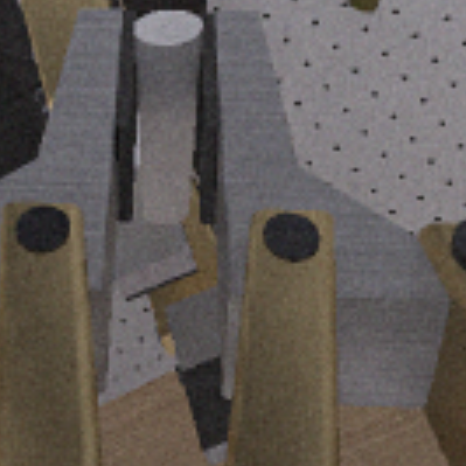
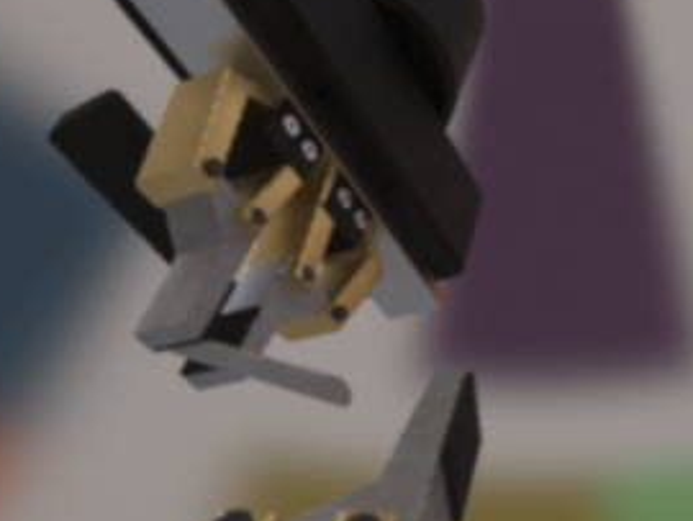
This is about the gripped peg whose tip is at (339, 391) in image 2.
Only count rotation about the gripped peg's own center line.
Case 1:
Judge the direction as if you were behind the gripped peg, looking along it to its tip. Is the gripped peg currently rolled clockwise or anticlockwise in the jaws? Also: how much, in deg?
6.6 deg anticlockwise
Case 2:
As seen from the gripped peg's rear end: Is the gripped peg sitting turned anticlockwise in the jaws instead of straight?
Yes
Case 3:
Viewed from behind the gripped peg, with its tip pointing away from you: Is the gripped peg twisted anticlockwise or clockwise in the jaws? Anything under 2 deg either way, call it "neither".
Anticlockwise
